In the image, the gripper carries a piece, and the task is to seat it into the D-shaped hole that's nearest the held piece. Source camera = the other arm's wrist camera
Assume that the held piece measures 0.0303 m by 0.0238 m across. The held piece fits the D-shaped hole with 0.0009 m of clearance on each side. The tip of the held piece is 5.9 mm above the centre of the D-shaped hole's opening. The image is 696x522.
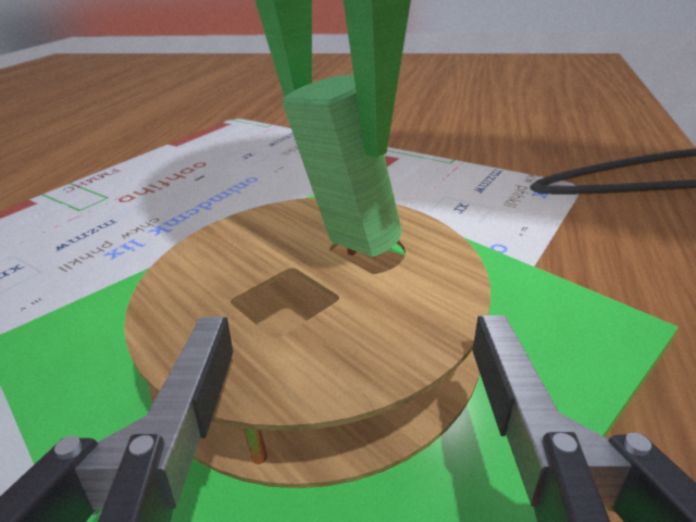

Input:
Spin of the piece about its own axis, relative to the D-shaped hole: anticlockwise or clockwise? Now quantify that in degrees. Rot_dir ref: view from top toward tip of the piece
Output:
1° anticlockwise

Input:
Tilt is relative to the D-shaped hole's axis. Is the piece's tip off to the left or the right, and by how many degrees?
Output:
The right, 12°

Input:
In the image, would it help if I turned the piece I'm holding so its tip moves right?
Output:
No

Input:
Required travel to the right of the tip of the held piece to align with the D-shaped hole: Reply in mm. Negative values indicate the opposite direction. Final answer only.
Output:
0
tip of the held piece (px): (365, 239)
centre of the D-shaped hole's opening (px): (366, 252)
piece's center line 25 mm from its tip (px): (349, 185)
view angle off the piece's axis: 58°
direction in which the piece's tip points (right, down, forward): [0.26, 0.79, 0.56]
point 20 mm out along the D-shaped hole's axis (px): (364, 209)
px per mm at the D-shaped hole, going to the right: 2.4
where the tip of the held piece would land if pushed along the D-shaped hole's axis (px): (366, 252)
